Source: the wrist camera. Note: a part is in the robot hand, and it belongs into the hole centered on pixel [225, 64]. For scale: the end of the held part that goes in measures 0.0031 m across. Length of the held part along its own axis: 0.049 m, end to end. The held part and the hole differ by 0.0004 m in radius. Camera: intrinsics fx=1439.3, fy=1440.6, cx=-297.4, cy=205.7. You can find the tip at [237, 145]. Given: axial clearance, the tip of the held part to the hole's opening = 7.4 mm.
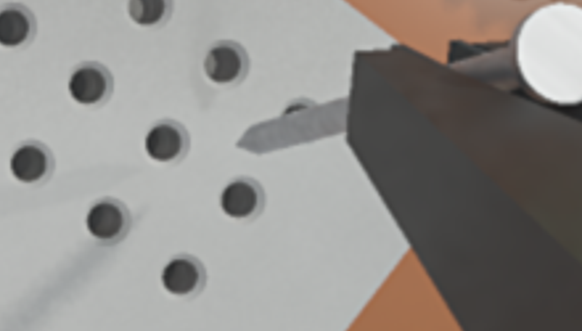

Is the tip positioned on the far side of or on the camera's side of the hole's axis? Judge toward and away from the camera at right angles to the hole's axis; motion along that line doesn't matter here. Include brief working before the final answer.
Tip at [237, 145], hole at [225, 64]
Gap along the axis ≈ 7.4 mm
Pushed straight in, it lands at [210, 141]
Its miss has a component of 8.4 px towards the camera
Scale that way ≈ 9.21 px/mm
Offset = 8.4 / 9.21 = 0.9 mm
Answer: Camera's side

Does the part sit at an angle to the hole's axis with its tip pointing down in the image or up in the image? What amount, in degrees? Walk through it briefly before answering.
Tip at [237, 145]
30 mm back along its center line: [406, 97]
If it were straight, that would be at [381, 162]
The difference has a component of 66.0 px up in the image
At about 12.27 px/mm, that's 66.0 / 12.27 = 5.4 mm
Its tail end leans asin(5.4 / 30) = 10° that way, so its tip points down in the image
Answer: 10° down

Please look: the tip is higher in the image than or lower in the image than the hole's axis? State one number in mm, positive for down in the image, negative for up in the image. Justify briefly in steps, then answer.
Tip at [237, 145], hole at [225, 64]
Gap along the axis ≈ 7.4 mm
Pushed straight in, it lands at [210, 141]
Its miss has a component of 77.8 px down in the image
Scale that way ≈ 9.36 px/mm
Offset = 77.8 / 9.36 = 8.3 mm
Answer: +8.3

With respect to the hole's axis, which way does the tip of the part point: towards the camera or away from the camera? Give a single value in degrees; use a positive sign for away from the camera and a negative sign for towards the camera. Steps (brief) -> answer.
Tip at [237, 145]
30 mm back along its center line: [406, 97]
If it were straight, that would be at [381, 162]
The difference has a component of 23.0 px away from the camera
At about 12.05 px/mm, that's 23.0 / 12.05 = 1.9 mm
Its tail end leans asin(1.9 / 30) = 4° that way, so its tip points towards the camera
Answer: -4
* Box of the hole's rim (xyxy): [206, 46, 243, 83]
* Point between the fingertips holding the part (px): [419, 84]
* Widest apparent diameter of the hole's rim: 38 px
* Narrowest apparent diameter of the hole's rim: 36 px
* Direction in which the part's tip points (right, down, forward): [-0.09, 0.09, 0.99]
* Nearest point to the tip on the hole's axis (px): [252, 64]
